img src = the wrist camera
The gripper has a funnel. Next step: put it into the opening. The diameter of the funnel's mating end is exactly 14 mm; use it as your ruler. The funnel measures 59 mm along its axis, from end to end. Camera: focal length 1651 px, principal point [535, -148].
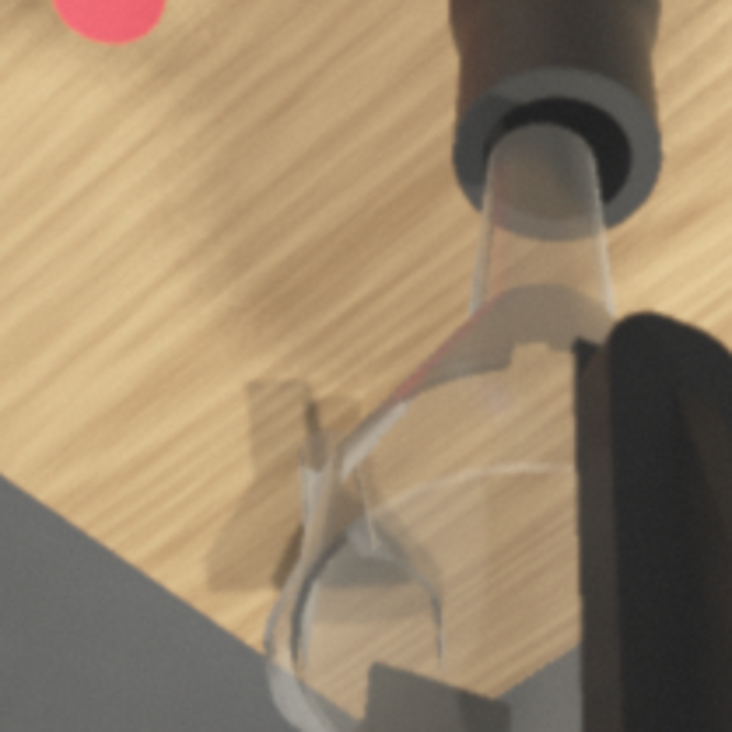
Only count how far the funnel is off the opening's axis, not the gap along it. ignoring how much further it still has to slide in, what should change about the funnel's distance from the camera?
make it farther

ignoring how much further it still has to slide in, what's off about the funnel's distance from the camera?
it's too close

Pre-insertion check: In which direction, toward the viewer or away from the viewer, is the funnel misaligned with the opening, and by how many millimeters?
Toward the viewer, 0.9 mm

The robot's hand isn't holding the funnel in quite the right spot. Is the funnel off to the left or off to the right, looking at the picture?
It's off to the left.

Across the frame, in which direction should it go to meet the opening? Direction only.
right
